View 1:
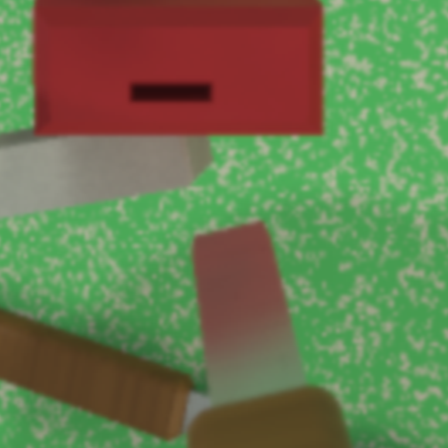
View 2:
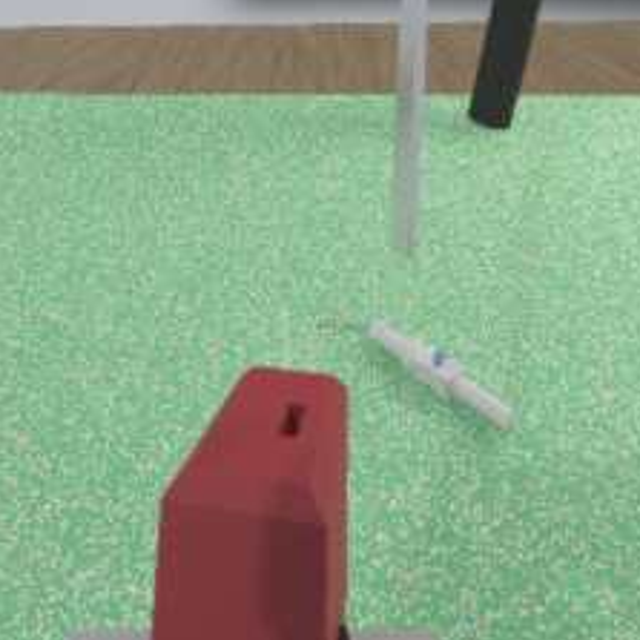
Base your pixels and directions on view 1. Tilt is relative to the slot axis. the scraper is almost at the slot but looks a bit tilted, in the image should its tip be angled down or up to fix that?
its tip should be angled down.

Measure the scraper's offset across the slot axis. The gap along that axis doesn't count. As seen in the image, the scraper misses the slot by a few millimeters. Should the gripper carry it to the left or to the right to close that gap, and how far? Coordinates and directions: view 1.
To the left, 6.9 mm

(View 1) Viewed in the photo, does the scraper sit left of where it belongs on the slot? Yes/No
No

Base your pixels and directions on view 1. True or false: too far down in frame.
True

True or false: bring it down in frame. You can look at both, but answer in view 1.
False

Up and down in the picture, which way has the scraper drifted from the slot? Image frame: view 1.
Down

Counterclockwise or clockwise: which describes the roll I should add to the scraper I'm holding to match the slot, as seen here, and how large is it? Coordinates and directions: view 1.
Clockwise, 13°.

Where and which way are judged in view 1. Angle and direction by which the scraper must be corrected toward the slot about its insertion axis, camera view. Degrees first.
13° clockwise
